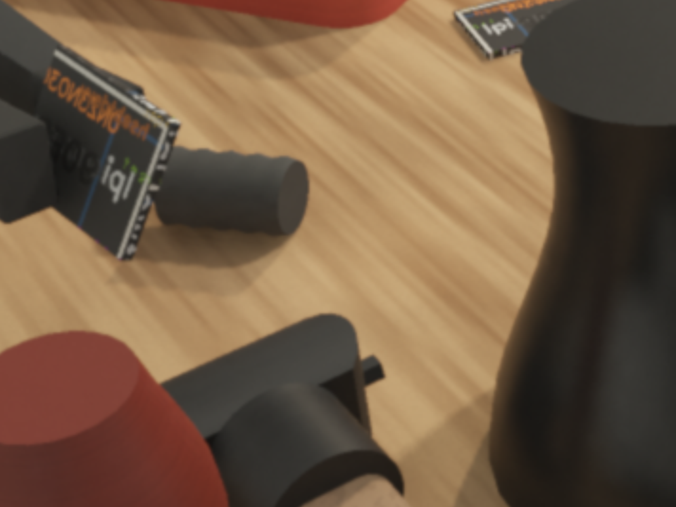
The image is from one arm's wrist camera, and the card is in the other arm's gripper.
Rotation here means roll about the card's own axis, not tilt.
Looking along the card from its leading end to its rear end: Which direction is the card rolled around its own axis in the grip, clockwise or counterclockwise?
clockwise
